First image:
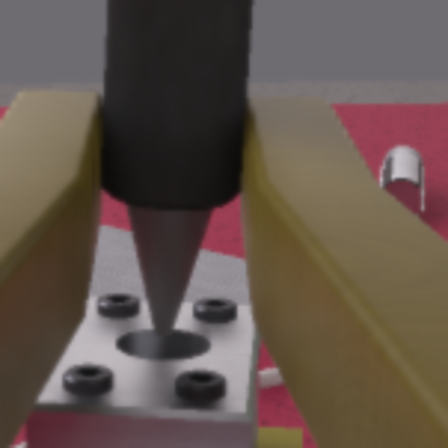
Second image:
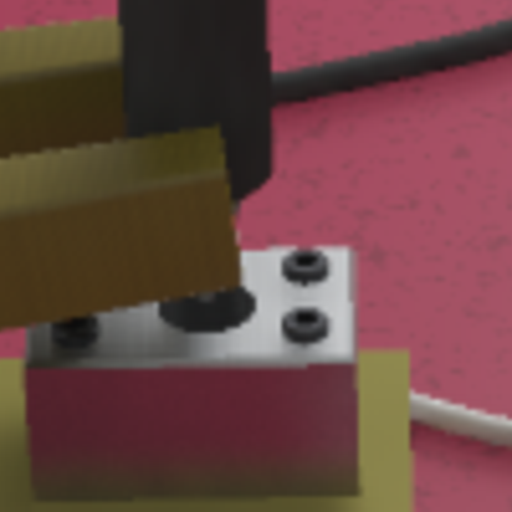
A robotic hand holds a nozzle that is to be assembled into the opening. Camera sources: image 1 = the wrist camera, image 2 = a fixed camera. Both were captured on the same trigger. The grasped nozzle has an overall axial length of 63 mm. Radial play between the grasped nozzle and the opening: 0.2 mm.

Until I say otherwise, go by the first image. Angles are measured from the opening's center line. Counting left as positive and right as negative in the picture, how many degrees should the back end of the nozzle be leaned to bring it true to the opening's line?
2°

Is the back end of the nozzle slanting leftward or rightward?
It slants rightward.

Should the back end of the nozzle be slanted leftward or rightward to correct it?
It should be slanted leftward.
